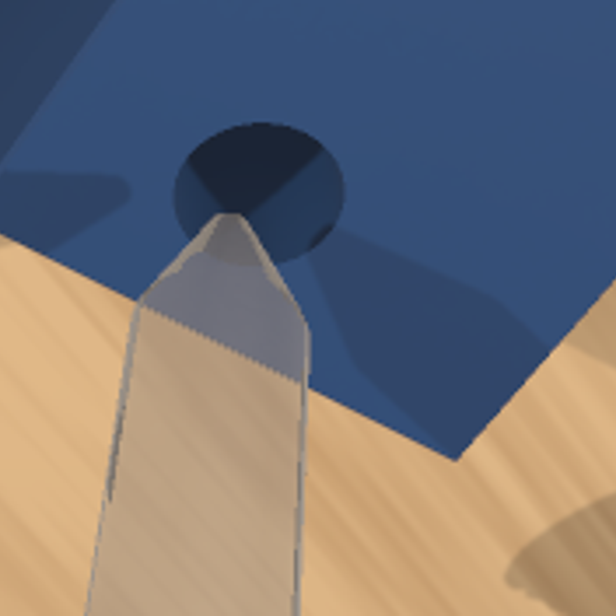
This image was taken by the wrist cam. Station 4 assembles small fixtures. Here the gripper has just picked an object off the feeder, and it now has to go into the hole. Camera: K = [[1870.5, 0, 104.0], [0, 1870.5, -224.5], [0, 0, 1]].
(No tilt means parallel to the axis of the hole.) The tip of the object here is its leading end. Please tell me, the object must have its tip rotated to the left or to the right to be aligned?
To the left.
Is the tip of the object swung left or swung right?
It's swung right.
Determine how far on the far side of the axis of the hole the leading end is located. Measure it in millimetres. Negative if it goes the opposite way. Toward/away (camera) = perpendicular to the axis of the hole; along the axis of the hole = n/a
-2.8
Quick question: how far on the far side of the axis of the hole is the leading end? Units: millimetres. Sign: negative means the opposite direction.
-2.8
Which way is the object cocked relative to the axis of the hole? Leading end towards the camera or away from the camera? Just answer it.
towards
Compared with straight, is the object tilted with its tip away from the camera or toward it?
It's tilted with its tip toward the camera.
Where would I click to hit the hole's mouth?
x=258, y=196
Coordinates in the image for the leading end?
x=229, y=229
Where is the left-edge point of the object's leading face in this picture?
x=208, y=230
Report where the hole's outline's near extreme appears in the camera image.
x=249, y=123
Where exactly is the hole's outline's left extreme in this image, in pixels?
x=173, y=206
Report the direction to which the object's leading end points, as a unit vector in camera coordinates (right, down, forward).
[0.12, -0.45, 0.89]
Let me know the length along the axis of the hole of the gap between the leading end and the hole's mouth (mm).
6.9
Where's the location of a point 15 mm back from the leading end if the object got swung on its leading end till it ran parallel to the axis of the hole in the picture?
x=249, y=394
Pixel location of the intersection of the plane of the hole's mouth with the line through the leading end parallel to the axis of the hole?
x=221, y=165
